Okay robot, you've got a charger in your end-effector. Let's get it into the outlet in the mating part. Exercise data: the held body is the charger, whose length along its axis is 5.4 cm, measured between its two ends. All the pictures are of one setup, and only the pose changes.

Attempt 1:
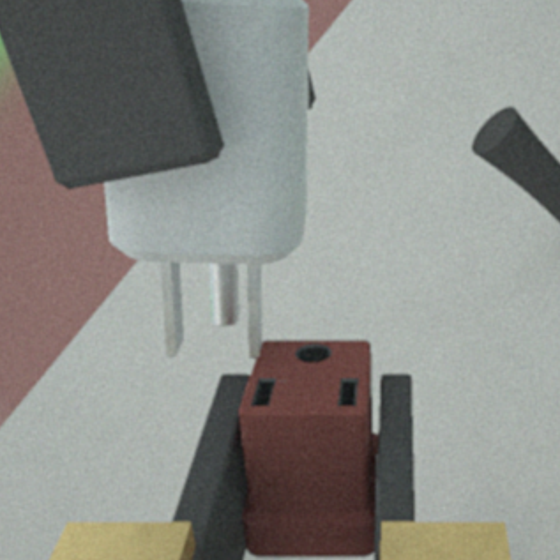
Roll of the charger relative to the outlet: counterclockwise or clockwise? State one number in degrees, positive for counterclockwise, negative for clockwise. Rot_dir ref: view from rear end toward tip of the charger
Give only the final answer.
4
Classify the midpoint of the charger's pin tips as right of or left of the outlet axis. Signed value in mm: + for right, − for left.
-14
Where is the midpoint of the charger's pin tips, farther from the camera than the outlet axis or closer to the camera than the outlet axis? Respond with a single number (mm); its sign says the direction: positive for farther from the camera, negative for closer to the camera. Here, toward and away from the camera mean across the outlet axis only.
13
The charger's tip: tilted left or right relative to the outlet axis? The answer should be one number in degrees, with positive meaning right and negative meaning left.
-4
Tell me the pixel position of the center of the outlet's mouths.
(309, 372)
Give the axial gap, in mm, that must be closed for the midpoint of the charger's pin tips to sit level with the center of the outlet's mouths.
1 mm

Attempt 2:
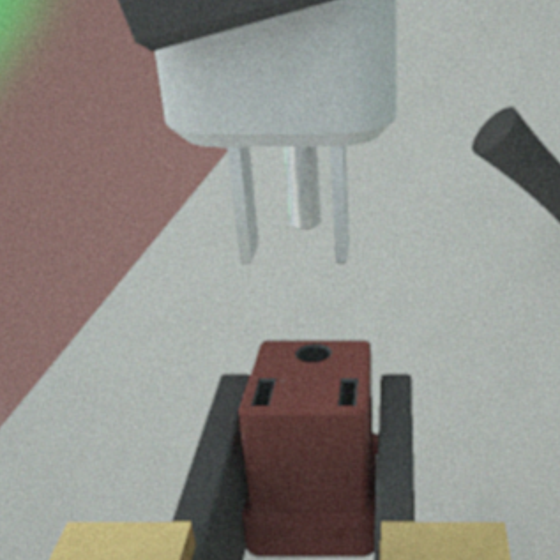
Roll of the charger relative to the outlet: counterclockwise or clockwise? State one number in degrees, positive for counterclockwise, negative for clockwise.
0
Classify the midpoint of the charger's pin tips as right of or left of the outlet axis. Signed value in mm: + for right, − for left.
0
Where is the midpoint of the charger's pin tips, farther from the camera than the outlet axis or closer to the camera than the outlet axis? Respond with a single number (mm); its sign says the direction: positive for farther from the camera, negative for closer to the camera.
0
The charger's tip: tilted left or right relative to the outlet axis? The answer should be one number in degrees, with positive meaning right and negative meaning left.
0
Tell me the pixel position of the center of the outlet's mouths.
(309, 372)
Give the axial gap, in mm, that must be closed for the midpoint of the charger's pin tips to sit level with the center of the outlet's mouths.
22 mm

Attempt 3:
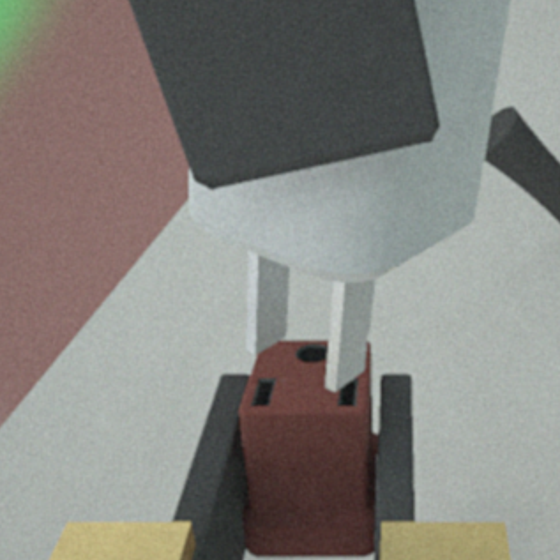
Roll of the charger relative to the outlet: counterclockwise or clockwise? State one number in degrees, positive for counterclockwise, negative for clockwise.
-31
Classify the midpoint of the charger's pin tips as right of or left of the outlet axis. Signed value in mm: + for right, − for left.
3
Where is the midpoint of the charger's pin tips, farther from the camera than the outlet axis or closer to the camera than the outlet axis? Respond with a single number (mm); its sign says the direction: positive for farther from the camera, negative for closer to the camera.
-13
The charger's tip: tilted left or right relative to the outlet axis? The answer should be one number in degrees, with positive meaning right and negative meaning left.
-6
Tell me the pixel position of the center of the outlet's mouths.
(309, 372)
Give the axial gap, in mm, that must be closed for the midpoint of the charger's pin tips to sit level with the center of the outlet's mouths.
12 mm

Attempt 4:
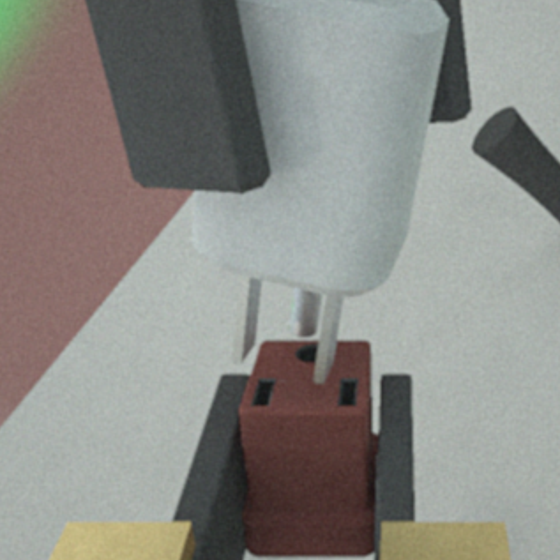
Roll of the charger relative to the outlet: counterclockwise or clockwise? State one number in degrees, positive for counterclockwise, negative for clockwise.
-9
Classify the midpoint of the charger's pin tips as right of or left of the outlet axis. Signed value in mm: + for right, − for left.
-2
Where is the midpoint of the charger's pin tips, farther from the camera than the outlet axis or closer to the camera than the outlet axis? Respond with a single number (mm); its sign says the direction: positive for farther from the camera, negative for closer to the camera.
4
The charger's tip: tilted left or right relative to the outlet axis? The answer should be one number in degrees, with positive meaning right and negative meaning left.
-10
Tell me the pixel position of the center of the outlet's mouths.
(309, 372)
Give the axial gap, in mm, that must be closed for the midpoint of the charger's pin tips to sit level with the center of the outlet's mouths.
2 mm

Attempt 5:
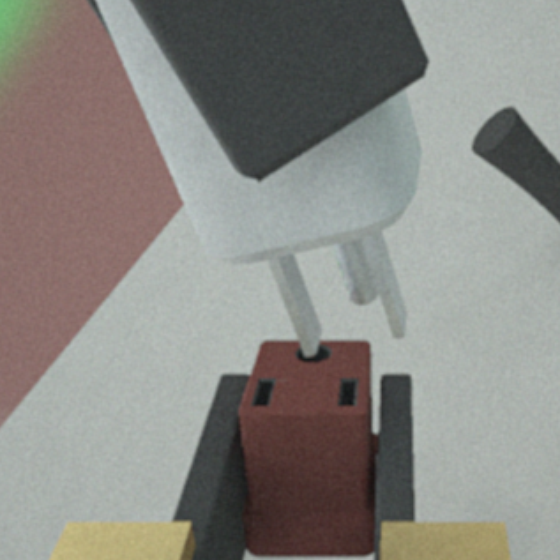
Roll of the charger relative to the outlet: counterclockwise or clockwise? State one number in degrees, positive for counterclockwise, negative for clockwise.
-4
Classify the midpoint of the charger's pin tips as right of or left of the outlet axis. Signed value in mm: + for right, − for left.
8
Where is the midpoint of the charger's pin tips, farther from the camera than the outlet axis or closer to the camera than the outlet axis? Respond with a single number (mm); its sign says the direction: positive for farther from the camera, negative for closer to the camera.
-4
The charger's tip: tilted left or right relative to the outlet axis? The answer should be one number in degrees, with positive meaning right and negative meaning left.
15
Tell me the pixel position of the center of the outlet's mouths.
(309, 372)
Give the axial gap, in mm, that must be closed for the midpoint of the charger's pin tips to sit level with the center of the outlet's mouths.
12 mm

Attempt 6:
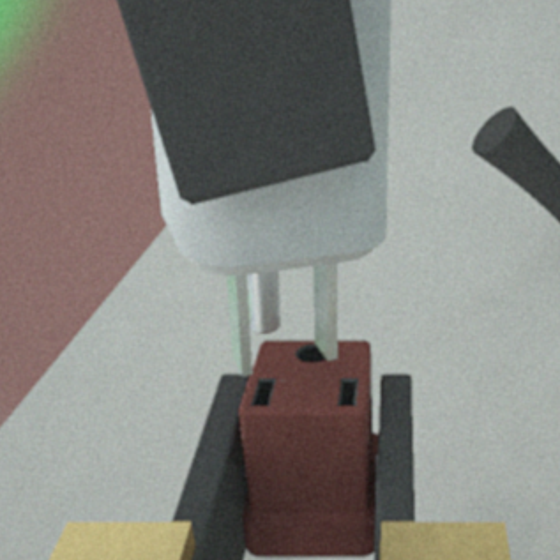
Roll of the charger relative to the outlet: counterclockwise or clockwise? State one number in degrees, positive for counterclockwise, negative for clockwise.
24
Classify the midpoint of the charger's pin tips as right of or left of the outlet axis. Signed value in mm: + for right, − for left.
-5
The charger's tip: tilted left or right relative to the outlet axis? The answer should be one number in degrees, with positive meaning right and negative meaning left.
-2
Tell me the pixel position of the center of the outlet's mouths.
(309, 372)
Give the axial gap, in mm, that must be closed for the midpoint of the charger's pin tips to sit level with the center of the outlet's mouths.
5 mm

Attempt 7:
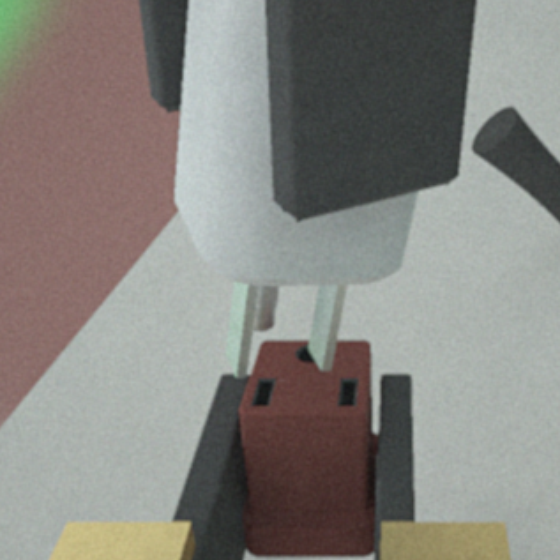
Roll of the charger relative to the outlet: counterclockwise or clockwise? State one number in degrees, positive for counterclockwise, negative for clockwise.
25
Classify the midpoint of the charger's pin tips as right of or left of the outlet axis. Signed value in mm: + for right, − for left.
-6
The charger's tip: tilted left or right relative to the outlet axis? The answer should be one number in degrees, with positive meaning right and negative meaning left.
-11
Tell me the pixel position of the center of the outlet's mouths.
(309, 372)
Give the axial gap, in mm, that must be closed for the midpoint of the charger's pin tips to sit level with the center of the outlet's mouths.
5 mm

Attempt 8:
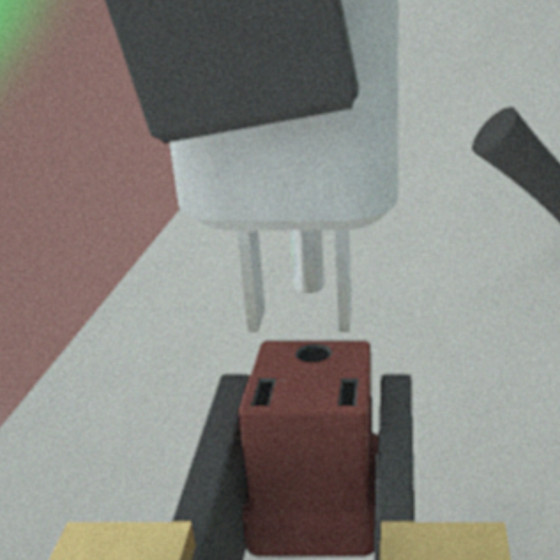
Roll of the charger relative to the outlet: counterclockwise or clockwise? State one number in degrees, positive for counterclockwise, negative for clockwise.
0
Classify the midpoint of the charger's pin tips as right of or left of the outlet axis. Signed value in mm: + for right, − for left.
0
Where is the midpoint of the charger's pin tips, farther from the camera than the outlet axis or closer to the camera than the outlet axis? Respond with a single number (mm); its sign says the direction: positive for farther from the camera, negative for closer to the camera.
0
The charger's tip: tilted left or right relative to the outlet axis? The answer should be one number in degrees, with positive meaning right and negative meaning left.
0
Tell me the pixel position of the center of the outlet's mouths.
(309, 372)
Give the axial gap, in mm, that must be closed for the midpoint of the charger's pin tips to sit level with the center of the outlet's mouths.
12 mm
